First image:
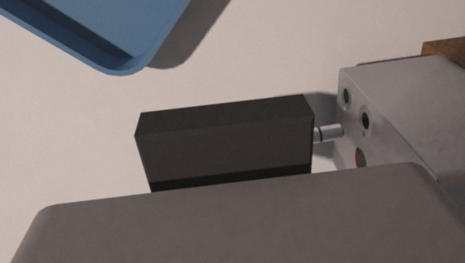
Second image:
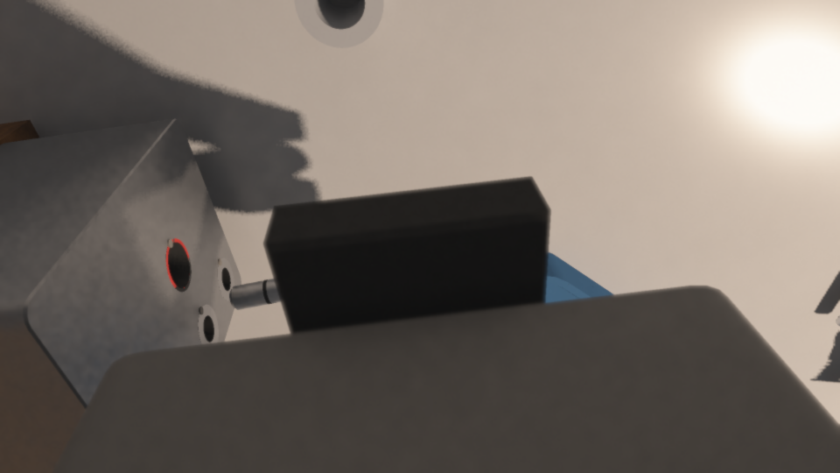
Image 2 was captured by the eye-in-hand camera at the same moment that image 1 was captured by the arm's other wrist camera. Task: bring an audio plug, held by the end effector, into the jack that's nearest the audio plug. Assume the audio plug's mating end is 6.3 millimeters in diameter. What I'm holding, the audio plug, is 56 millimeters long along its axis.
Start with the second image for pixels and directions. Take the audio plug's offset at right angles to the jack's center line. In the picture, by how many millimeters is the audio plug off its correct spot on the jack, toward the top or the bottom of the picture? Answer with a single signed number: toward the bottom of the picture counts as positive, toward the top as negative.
-6.8 mm

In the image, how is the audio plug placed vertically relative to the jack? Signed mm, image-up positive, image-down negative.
+6.8 mm

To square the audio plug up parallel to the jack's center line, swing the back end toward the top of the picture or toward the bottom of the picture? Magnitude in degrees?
2° down

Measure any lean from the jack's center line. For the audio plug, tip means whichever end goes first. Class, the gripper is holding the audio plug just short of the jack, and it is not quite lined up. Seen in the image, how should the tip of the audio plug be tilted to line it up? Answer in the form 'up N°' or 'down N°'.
up 2°
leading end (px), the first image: (342, 130)
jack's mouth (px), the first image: (365, 120)
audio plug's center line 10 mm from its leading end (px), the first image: (317, 134)
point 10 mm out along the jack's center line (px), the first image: (339, 124)
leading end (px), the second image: (232, 298)
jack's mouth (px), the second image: (208, 328)
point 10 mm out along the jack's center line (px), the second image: (247, 323)
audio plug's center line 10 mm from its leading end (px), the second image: (270, 291)
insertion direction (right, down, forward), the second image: [-0.99, 0.15, -0.01]
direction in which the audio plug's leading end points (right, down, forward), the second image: [-0.98, 0.19, 0.01]
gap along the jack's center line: 7.4 mm
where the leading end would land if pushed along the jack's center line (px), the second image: (204, 302)
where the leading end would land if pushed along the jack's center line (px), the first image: (360, 128)
